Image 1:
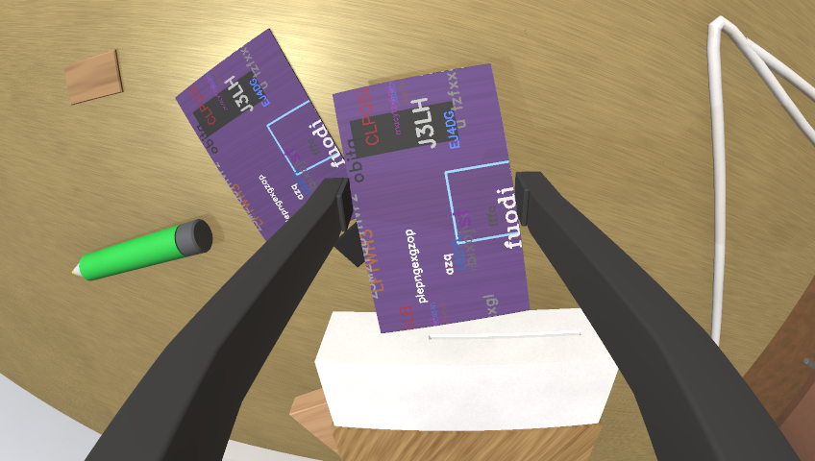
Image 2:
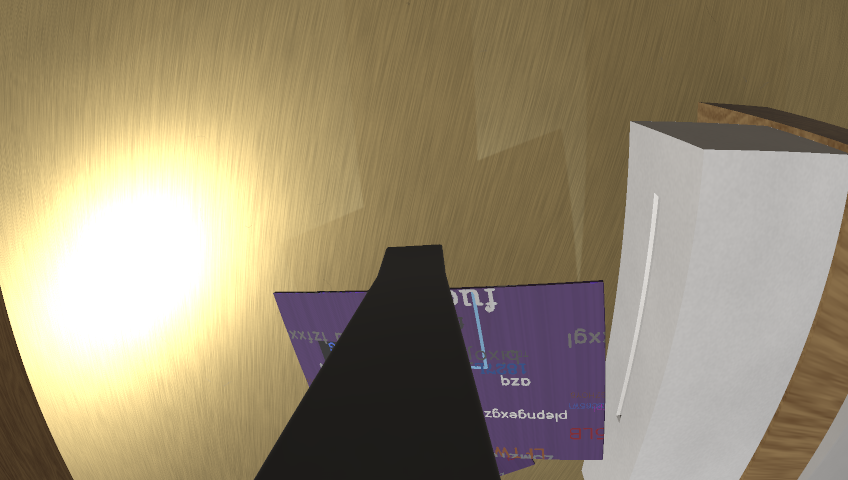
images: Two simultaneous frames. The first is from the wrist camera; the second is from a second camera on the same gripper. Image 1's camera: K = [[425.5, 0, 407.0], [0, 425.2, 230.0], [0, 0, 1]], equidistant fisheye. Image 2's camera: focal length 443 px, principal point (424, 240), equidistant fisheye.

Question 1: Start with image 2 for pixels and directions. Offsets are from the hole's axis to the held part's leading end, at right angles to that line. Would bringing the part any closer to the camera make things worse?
No
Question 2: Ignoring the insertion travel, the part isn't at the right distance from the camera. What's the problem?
It's too far from the camera.
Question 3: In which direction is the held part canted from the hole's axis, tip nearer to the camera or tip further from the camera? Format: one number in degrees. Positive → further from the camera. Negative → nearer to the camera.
-19
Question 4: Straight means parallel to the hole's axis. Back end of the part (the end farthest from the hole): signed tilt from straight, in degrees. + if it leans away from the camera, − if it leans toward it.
19°
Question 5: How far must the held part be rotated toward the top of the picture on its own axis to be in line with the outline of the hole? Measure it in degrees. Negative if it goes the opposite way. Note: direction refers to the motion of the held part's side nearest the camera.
-3
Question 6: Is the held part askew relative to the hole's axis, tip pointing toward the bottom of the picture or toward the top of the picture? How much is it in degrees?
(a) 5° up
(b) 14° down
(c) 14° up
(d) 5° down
d
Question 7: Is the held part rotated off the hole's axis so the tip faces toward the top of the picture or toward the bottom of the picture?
down
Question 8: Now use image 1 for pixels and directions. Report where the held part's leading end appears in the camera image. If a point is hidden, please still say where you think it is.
(455, 322)
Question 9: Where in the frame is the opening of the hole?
(507, 335)
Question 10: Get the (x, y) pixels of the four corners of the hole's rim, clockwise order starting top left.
(433, 335), (578, 331), (578, 333), (433, 338)
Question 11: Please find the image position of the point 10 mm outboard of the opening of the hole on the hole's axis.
(509, 314)
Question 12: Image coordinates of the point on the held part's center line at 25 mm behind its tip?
(443, 255)
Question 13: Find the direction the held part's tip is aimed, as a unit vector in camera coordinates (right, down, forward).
[0.18, 0.97, 0.15]
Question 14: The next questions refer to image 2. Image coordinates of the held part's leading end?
(605, 383)
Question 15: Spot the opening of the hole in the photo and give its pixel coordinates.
(639, 324)
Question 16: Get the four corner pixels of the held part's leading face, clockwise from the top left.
(603, 285), (603, 287), (603, 454), (603, 456)
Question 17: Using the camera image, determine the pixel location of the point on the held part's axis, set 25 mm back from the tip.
(503, 384)
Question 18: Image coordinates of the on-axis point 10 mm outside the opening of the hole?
(595, 329)
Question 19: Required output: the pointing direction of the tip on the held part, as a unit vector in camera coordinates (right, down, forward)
[0.92, -0.07, -0.39]
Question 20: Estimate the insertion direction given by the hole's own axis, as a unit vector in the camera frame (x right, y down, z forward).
[1.00, -0.06, -0.06]
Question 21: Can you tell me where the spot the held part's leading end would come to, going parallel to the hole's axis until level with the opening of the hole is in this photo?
(620, 381)
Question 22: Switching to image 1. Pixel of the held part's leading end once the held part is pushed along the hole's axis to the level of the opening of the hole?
(455, 330)
